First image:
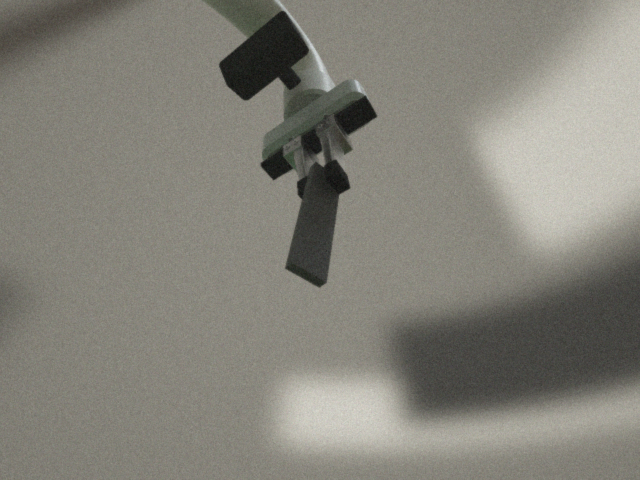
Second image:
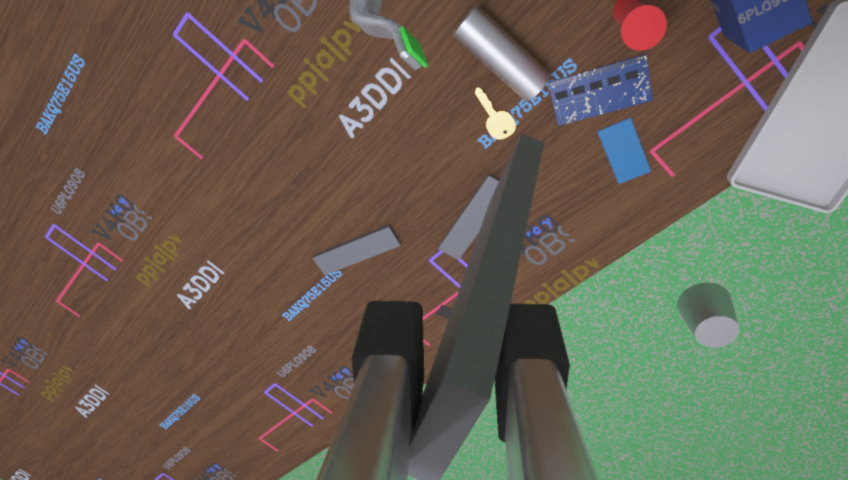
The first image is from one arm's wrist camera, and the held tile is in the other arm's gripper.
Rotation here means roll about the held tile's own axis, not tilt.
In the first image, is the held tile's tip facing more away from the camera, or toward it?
toward

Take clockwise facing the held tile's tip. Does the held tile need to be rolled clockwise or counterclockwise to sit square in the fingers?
clockwise
